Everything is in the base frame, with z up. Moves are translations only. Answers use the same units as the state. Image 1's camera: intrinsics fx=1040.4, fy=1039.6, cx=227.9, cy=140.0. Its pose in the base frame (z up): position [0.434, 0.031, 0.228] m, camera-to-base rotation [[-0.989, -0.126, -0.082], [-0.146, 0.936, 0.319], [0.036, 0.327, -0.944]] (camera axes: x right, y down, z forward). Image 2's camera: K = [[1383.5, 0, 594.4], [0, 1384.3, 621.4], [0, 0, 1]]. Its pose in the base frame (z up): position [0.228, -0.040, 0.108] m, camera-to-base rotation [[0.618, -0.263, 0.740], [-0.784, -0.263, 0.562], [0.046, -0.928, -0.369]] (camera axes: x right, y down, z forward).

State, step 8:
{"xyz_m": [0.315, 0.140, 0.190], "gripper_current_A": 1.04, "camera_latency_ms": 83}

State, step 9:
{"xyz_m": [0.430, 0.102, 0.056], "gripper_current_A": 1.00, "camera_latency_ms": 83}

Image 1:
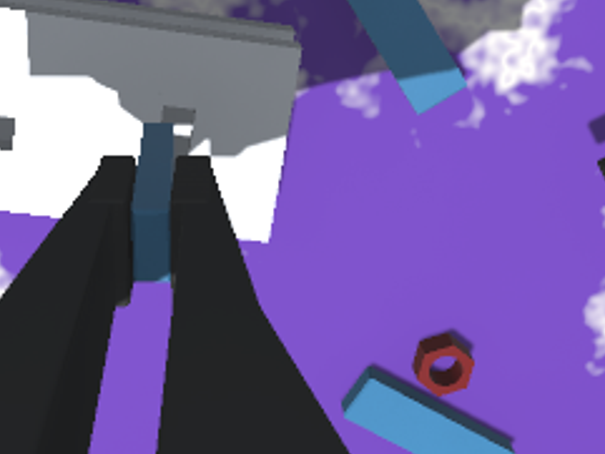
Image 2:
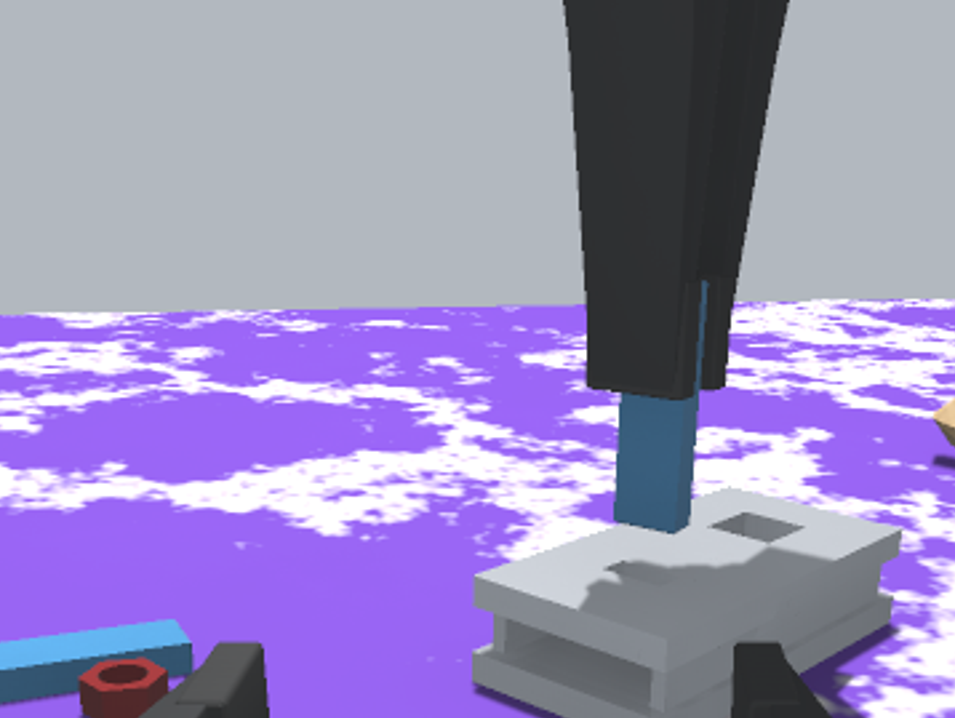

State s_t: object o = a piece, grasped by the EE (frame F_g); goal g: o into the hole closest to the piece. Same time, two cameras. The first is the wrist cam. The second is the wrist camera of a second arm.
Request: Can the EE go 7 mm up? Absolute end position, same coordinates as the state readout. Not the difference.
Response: [0.430, 0.102, 0.063]
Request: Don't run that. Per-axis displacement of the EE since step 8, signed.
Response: [0.115, -0.038, -0.134]
